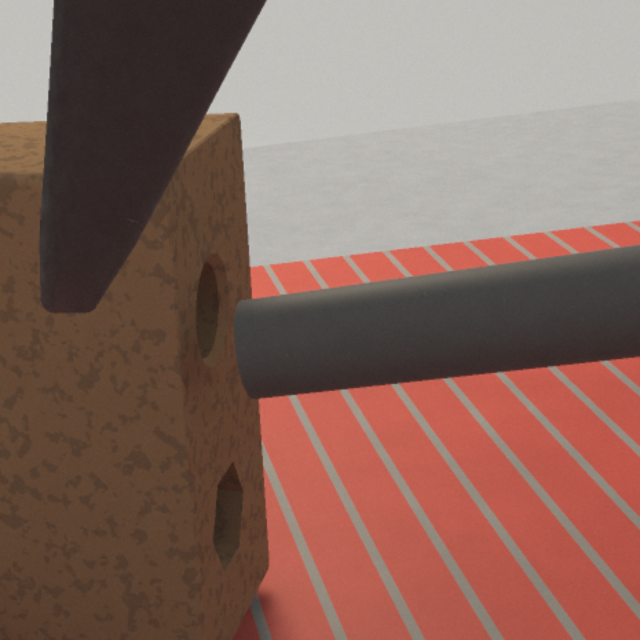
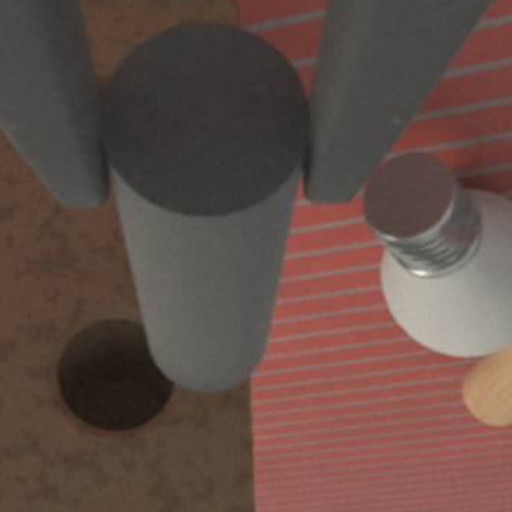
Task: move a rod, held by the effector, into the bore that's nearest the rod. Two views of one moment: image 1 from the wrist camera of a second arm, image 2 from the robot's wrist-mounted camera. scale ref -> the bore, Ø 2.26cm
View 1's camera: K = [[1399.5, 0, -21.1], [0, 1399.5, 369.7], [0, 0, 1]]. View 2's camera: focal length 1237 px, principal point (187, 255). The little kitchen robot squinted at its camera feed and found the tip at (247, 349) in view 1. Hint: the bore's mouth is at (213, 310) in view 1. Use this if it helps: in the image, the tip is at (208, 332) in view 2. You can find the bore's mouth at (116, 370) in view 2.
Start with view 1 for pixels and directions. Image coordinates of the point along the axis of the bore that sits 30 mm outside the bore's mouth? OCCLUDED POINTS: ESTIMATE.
(343, 312)

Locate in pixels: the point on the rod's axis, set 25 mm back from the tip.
(363, 335)

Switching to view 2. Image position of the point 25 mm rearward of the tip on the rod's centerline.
(207, 298)

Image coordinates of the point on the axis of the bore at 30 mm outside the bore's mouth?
(117, 311)

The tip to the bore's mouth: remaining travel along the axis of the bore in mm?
12.4 mm

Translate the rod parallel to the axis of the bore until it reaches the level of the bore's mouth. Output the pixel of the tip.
(203, 355)

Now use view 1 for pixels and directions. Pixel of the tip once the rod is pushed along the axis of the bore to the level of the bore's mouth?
(193, 348)

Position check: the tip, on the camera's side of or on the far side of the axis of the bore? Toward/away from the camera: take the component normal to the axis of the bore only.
Camera's side

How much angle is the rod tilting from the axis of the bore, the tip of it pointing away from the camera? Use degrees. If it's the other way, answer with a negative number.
-1

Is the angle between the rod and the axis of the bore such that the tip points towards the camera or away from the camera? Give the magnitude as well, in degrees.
1 deg towards

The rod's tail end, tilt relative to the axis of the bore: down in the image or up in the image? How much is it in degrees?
9 deg up

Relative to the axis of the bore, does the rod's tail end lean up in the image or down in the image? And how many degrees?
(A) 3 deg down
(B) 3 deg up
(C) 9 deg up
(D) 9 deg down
C

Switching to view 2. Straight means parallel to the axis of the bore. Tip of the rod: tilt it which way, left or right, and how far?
4° to the left

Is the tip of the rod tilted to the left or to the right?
The tip is tilted to the right.

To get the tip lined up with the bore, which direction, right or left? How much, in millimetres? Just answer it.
16.1 mm left

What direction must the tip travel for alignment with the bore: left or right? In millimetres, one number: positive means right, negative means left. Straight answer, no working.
-16.1
